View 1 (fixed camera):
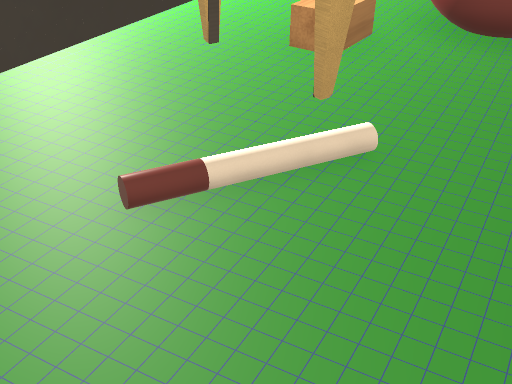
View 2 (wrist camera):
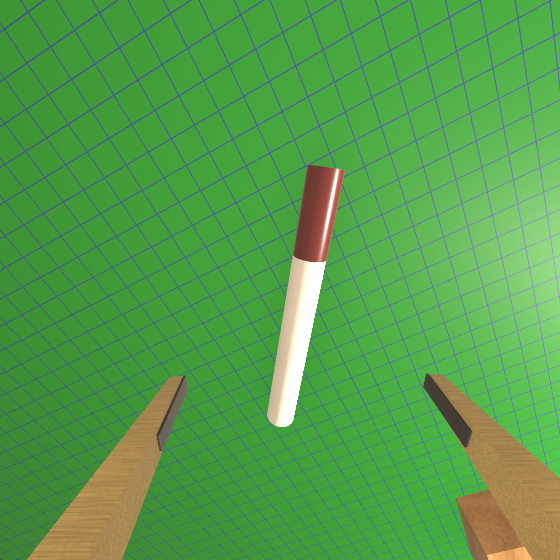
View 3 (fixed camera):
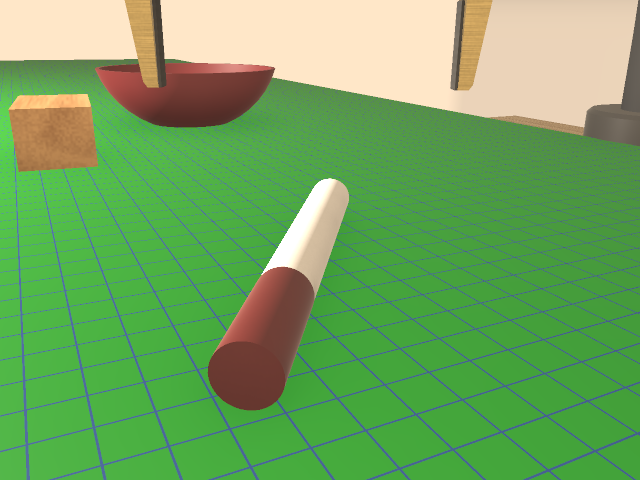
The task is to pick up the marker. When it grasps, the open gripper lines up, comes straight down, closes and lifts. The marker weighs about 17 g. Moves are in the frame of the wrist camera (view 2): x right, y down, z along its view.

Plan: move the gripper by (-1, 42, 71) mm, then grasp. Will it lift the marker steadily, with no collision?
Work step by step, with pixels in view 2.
Open fingertips: (224, 408) and (361, 407)
Their height above the table: 7 mm
Way in: clear.
The fingers overlap it by 9 mm from their tips.
Width at the pads: 15 mm
Once gripped, the pads press on it head-on.
Weight: about 17 g
Center of mass: (299, 312), 65 mm horizontally from the middle of where it's gripped
The pads can hold that.
Answer: Yes.

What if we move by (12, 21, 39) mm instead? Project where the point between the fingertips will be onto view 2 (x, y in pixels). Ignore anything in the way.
(323, 396)

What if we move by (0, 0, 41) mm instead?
(298, 350)

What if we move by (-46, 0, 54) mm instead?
(211, 345)

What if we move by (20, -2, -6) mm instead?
(368, 379)

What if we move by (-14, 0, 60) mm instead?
(271, 342)

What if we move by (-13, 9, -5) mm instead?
(268, 412)

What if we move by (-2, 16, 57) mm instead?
(292, 372)

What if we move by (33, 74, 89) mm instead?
(343, 444)
